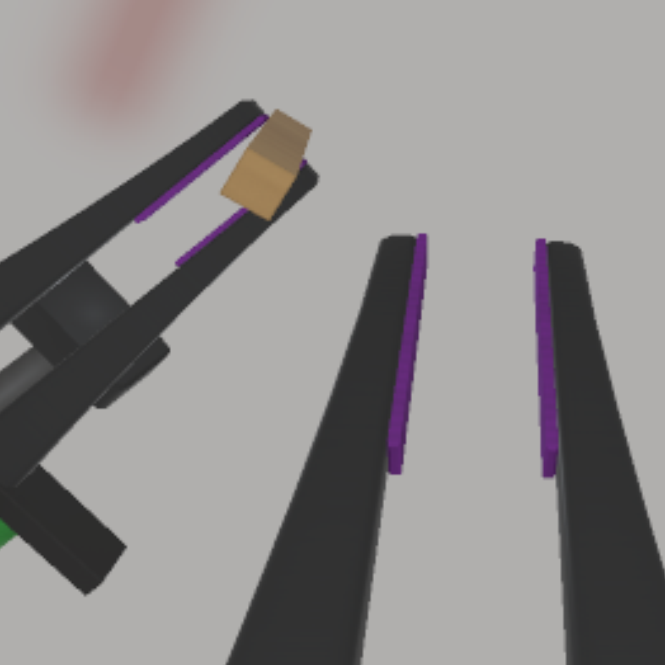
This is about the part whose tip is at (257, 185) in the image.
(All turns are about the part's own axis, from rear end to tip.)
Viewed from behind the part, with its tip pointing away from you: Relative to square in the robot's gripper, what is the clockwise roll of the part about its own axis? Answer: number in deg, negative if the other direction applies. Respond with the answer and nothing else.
18.6
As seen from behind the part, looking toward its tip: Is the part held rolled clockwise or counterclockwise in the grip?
clockwise
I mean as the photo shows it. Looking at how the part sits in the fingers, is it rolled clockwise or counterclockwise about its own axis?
counterclockwise
